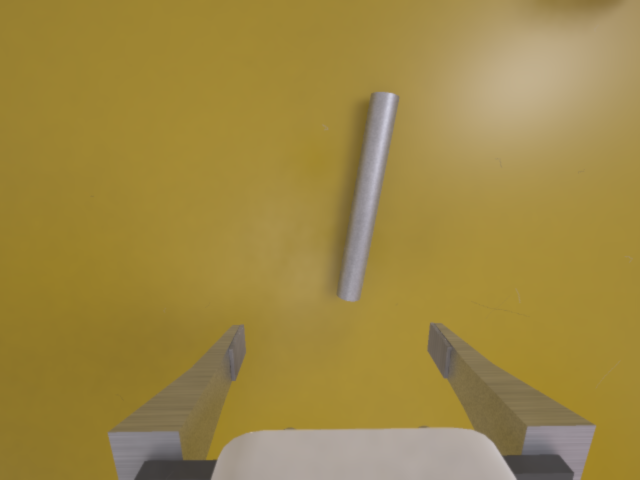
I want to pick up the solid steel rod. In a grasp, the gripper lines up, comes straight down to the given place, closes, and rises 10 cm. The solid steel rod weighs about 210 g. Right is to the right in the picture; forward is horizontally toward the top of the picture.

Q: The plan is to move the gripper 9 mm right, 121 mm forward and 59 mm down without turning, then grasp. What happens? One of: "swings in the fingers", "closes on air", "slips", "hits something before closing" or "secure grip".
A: secure grip

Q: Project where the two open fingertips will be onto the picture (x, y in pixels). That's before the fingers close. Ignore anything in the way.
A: (270, 99) and (425, 99)

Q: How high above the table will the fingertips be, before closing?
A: 3 mm
